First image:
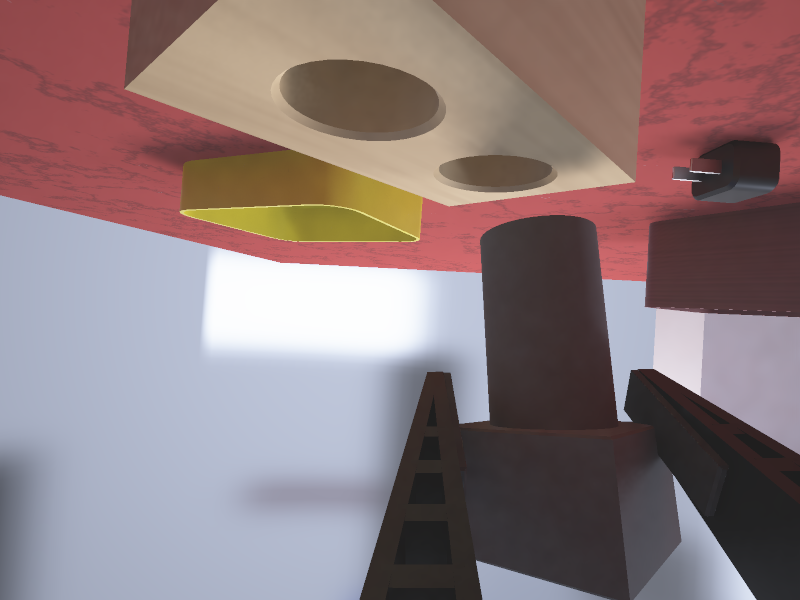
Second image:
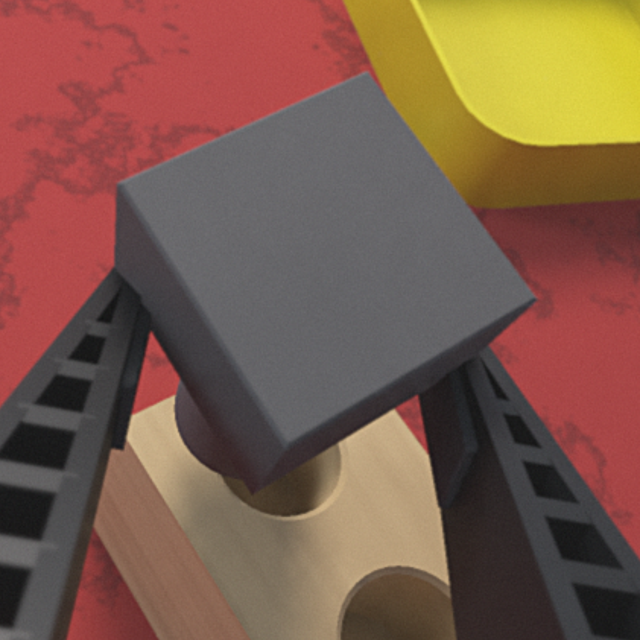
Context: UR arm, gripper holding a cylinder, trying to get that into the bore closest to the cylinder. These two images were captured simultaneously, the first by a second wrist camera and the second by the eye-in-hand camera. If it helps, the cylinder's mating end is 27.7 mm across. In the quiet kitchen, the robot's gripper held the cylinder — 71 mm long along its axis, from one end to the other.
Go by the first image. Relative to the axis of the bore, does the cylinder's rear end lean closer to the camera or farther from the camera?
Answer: closer
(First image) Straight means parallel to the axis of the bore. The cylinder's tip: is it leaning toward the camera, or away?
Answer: away
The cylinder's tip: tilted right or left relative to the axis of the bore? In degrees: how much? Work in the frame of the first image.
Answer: left, 7°
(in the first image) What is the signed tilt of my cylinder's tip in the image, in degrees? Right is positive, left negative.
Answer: -7°
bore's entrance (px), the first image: (493, 176)
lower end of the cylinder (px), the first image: (536, 236)
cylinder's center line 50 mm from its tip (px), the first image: (553, 445)
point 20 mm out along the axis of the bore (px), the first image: (488, 254)
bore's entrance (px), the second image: (280, 450)
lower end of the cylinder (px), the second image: (245, 409)
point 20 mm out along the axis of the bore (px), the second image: (310, 408)
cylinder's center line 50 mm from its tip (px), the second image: (297, 308)
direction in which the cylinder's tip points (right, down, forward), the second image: [-0.16, 0.37, 0.92]
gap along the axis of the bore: 15 mm
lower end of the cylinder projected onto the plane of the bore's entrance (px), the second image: (227, 440)
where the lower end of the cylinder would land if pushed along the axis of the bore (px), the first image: (539, 178)
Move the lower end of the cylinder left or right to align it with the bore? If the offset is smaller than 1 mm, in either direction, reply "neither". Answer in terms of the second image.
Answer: right
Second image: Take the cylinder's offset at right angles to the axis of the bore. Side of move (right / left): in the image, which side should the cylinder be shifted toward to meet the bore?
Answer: Right
